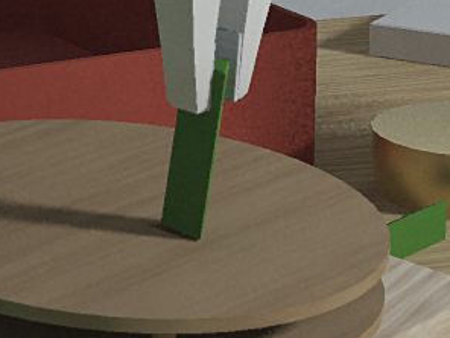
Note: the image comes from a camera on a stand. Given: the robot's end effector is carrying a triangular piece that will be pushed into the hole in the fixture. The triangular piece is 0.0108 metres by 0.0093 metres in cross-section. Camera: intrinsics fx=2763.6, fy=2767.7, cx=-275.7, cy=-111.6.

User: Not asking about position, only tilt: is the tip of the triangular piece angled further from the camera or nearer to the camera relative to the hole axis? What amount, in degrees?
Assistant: 1.1 deg further
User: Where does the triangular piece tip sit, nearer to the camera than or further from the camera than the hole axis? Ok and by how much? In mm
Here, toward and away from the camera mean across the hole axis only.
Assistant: 1.1 mm nearer
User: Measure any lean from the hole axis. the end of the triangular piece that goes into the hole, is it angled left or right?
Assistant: left
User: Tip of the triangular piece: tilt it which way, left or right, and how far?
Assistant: 4.0° to the right
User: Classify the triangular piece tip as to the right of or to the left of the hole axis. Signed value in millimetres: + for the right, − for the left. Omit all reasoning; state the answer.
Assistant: 1.5
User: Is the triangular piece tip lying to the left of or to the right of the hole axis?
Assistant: right
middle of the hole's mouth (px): (181, 229)
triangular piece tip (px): (188, 230)
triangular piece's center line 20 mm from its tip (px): (201, 146)
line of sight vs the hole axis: 69.0 deg
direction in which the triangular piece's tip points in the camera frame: [-0.09, 0.96, 0.28]
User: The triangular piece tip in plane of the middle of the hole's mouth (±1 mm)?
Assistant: yes
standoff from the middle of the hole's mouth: 0.4 mm
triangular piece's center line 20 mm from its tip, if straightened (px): (194, 144)
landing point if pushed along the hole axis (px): (188, 231)
